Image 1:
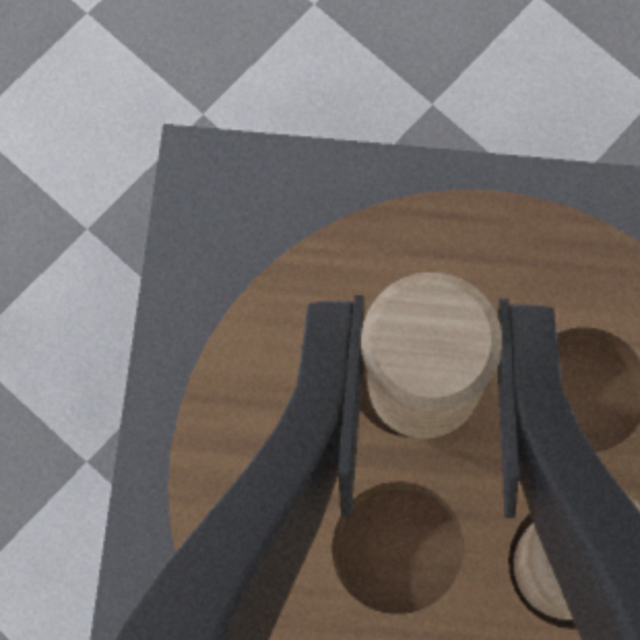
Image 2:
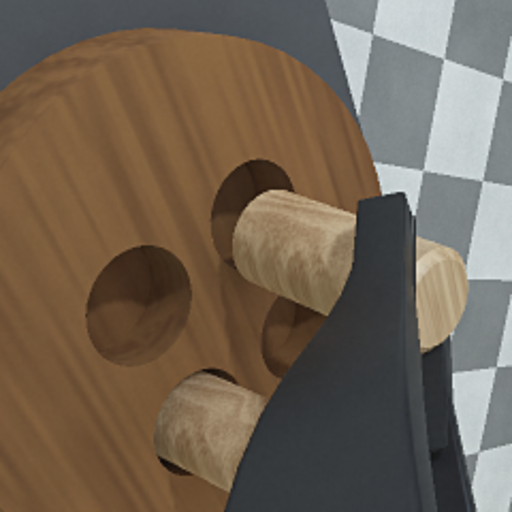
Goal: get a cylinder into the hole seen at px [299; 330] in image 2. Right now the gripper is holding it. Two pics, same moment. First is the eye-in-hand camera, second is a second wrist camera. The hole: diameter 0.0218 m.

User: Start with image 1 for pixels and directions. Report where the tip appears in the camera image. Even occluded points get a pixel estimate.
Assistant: (424, 383)

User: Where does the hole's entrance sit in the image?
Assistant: (585, 389)

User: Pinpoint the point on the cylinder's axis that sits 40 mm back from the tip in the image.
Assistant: (431, 342)

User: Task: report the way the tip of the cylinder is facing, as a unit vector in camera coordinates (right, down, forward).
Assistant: [-0.07, 0.13, 0.99]

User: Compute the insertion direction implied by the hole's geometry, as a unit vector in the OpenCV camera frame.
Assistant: [-0.03, 0.19, 0.98]

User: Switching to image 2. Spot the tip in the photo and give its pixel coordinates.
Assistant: (265, 235)

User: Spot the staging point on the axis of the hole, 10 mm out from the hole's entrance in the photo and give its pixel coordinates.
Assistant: (334, 343)

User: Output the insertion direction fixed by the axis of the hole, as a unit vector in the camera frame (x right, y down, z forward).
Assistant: [-0.80, -0.25, 0.55]

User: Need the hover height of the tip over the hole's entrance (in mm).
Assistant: 4.2 mm

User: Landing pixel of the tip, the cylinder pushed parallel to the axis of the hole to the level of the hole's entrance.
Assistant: (250, 231)

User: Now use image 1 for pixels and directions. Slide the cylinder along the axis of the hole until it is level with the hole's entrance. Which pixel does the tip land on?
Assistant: (424, 388)

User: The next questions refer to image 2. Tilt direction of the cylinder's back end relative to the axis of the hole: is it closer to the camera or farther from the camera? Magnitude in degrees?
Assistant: 0°

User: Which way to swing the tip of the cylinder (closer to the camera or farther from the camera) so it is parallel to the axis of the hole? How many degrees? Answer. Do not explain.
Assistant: 0°

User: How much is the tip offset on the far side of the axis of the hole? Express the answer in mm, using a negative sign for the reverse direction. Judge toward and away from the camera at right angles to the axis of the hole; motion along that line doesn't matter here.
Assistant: -22.1

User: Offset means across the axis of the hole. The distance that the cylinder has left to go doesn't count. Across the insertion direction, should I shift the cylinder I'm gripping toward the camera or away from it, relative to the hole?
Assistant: I should shift it away from the camera.

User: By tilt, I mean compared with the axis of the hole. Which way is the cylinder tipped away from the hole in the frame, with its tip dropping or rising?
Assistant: rising

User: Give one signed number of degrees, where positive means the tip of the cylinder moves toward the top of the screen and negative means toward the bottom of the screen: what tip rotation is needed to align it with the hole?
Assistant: -4
